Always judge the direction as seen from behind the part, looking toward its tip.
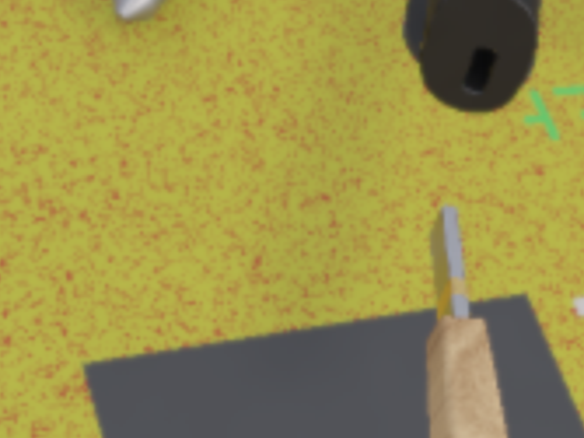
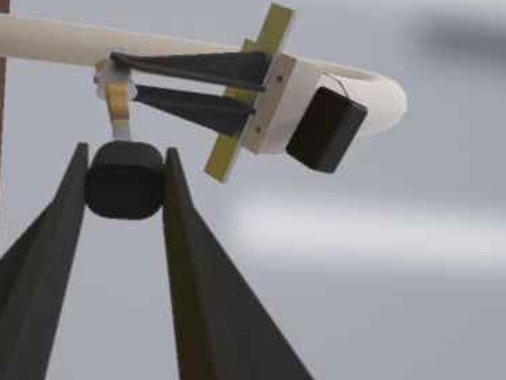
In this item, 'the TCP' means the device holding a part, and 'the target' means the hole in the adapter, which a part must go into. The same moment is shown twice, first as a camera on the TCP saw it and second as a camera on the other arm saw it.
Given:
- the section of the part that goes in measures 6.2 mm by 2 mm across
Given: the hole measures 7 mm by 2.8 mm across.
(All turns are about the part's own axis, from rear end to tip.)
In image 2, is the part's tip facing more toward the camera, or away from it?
toward
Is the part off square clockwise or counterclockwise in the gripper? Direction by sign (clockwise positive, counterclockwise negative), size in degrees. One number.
18
